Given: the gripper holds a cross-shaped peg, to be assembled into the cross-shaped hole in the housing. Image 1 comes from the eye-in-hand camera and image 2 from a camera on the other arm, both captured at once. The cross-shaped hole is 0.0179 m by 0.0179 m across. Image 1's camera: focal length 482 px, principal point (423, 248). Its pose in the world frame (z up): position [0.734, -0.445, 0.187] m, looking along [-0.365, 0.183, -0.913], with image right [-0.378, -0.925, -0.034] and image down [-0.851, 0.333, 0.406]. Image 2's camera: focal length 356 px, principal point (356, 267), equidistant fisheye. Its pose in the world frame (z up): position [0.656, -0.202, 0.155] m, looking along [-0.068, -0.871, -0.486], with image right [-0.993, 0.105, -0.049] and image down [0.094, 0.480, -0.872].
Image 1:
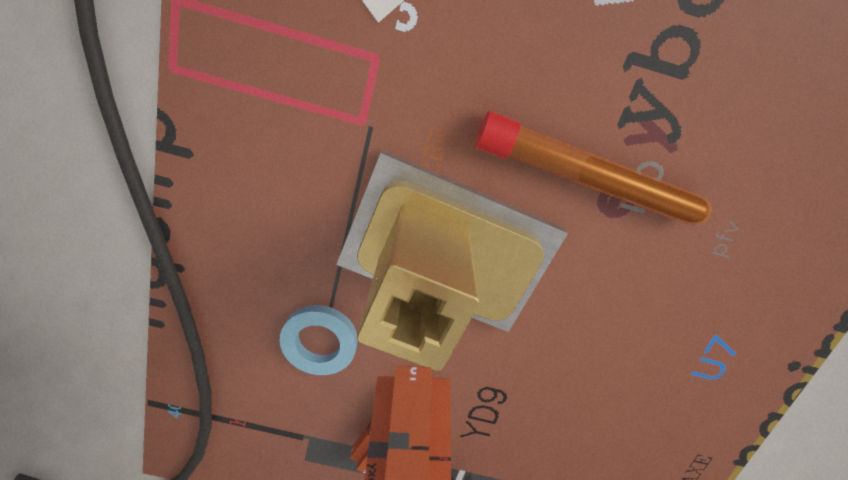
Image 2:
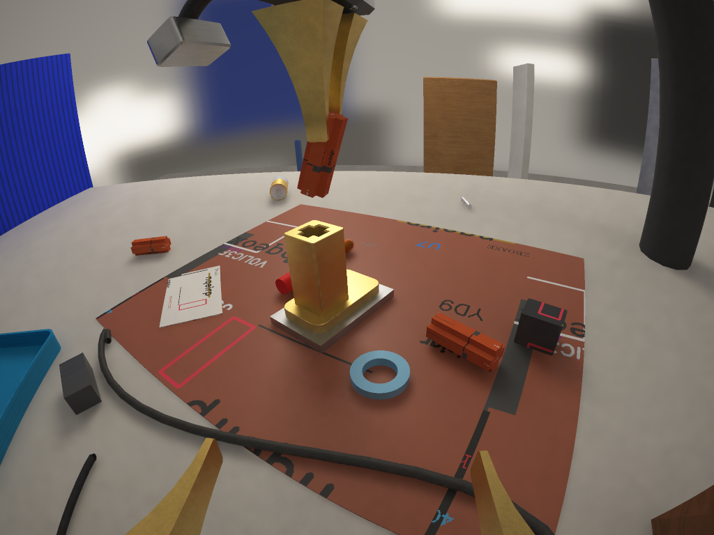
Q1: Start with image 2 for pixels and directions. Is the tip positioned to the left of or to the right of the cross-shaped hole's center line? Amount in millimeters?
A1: Right, 1.8 mm

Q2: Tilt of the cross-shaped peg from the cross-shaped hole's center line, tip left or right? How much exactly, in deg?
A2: Left, 16.9°

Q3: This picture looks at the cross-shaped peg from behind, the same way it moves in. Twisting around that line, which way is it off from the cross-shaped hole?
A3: Counterclockwise.

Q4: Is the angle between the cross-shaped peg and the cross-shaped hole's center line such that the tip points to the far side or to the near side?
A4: Far side

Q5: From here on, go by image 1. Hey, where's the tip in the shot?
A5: (414, 385)

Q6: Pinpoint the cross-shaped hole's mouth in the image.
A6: (416, 321)

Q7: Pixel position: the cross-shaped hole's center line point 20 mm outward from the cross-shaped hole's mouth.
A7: (412, 364)

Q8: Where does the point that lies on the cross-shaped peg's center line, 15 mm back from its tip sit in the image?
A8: (410, 445)

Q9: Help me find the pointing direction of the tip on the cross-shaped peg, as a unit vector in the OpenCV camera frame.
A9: [0.04, -0.68, 0.73]

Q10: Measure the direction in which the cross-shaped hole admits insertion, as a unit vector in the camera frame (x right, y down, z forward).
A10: [0.03, -0.41, 0.91]

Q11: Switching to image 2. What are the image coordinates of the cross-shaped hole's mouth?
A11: (313, 230)

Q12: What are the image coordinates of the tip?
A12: (312, 191)

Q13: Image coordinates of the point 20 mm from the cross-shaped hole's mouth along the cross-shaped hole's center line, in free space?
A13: (310, 200)

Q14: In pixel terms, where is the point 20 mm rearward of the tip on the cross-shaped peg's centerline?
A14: (319, 161)

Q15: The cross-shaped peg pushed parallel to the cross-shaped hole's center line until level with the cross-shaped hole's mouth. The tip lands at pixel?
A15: (316, 230)

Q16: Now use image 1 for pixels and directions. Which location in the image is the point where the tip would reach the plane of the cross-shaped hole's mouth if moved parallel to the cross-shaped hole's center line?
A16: (418, 326)
